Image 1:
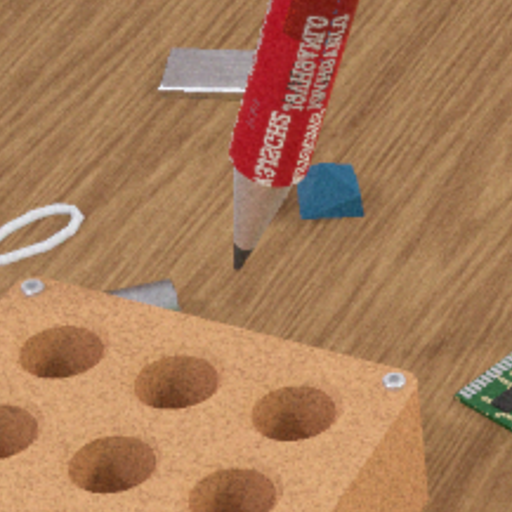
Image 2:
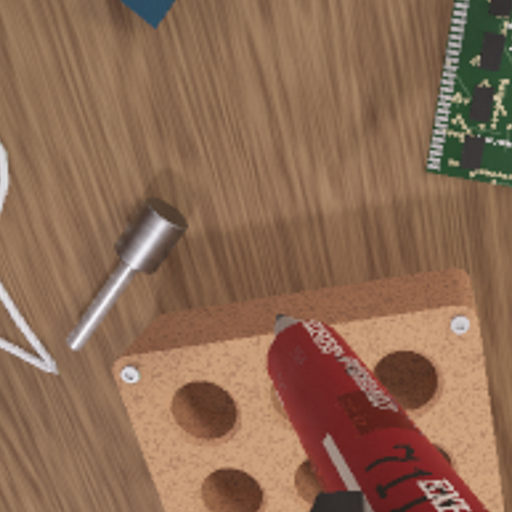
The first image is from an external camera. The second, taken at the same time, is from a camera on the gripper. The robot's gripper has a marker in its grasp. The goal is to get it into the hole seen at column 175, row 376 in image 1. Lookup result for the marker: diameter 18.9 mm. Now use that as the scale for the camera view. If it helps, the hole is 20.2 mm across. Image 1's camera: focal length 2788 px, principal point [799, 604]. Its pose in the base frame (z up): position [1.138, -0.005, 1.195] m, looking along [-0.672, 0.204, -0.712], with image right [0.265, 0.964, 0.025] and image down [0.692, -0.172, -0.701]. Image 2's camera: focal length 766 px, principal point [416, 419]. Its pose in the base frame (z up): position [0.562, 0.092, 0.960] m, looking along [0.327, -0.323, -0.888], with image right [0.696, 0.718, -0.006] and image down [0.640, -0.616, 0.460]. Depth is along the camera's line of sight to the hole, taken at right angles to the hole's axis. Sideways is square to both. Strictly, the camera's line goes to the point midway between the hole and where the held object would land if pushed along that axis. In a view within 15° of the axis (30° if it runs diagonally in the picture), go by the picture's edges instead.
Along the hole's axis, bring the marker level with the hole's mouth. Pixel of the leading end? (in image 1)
[242, 304]

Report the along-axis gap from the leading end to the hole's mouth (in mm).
11.5

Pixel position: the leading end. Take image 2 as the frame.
[279, 317]

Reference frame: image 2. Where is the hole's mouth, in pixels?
[302, 398]

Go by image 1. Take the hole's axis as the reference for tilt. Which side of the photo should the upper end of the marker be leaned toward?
The left.

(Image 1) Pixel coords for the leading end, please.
[237, 267]

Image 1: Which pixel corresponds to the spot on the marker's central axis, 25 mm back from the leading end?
[257, 197]

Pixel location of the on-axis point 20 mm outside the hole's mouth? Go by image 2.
[292, 429]

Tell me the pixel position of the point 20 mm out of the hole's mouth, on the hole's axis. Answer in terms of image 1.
[163, 312]

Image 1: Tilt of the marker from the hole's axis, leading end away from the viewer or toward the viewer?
away

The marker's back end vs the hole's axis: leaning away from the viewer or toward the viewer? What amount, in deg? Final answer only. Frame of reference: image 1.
11° toward

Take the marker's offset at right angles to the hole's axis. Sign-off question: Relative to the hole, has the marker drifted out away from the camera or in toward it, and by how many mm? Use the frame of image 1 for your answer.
Out away from the camera, 23.9 mm

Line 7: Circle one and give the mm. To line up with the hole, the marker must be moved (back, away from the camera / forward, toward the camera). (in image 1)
Forward, toward the camera, 23.9 mm

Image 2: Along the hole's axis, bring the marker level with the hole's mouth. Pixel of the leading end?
[286, 303]

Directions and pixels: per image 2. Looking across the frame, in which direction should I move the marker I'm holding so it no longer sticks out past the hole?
To the right.

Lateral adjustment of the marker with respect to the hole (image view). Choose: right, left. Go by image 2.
Right

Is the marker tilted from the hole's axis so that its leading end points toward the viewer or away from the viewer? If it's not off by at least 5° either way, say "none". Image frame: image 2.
away

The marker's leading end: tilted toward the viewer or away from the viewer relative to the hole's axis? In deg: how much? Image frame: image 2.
11° away
